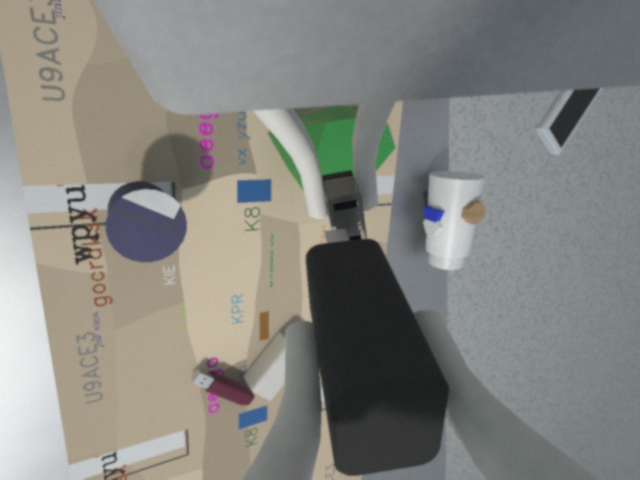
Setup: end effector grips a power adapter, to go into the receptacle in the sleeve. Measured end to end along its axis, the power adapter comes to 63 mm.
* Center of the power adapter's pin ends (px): (335, 249)
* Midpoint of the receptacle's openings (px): (347, 223)
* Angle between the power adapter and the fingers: 4 degrees
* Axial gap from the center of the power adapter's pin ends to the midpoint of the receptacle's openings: 9 mm
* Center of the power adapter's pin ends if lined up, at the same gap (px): (351, 236)
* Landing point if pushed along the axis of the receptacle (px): (332, 235)
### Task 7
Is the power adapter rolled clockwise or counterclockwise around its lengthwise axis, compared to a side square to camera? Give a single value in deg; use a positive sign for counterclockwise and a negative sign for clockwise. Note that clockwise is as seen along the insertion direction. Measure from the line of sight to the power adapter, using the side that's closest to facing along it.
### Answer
-12
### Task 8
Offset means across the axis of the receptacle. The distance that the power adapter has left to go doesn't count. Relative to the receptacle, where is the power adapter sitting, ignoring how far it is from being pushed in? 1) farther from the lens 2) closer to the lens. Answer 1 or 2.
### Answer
1
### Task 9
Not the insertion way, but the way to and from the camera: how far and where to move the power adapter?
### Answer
3 mm closer to the camera
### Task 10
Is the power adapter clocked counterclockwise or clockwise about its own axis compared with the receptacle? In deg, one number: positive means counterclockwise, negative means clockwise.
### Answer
-6
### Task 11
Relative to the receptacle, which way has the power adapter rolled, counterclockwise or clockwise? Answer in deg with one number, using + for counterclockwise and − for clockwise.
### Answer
-6
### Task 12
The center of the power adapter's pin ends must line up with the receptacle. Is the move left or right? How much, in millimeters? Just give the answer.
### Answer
Right, 6 mm
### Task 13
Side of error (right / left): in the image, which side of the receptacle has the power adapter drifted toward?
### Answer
Left
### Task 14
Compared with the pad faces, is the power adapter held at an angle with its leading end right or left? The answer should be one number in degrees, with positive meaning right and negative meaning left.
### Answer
-3
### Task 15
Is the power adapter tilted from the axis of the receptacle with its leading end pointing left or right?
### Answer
Left
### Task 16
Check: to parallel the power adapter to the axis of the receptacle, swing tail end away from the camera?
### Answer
No
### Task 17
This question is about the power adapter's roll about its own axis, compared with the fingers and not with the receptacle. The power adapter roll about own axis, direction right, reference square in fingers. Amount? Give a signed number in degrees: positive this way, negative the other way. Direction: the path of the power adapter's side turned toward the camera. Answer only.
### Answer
0
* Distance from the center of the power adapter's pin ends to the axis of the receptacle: 7 mm
